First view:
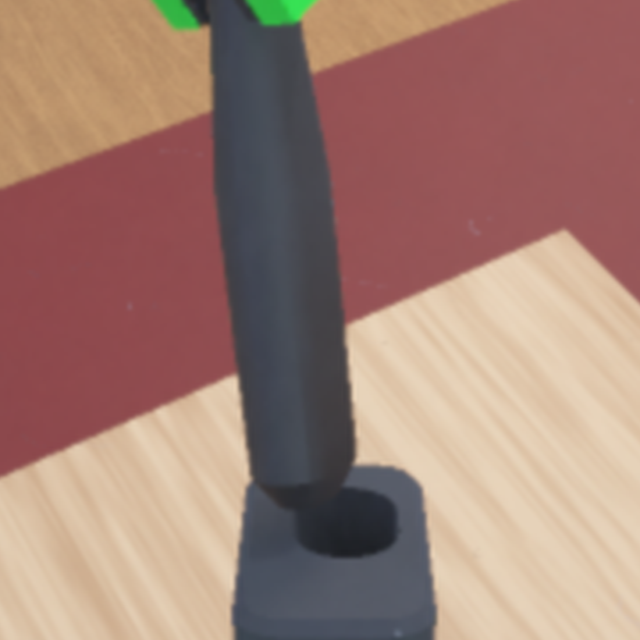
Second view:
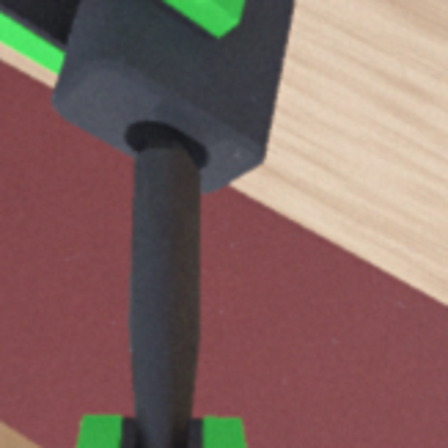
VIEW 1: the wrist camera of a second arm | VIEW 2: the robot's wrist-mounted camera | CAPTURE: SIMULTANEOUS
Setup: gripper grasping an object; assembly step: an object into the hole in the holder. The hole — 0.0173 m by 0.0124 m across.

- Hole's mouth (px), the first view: (346, 521)
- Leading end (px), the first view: (308, 496)
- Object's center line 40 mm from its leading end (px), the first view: (268, 142)
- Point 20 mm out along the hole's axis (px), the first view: (346, 364)
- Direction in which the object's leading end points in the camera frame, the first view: [0.10, 0.93, 0.35]
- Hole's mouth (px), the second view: (167, 147)
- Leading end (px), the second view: (168, 152)
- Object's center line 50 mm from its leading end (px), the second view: (163, 411)
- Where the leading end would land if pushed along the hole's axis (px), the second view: (172, 133)
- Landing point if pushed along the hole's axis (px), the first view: (308, 528)

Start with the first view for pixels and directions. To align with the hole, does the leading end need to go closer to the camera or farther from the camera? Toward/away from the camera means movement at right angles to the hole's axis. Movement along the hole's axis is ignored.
Farther

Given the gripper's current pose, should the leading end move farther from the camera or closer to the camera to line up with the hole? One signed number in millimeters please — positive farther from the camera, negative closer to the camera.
+1.8

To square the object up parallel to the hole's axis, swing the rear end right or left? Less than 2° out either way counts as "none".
Right

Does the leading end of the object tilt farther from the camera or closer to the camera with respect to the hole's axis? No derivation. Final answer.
Closer

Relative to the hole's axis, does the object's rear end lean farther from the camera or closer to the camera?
Farther

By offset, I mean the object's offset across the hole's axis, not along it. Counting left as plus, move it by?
-4.4 mm

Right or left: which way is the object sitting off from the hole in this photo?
left

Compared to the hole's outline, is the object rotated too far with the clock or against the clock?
with
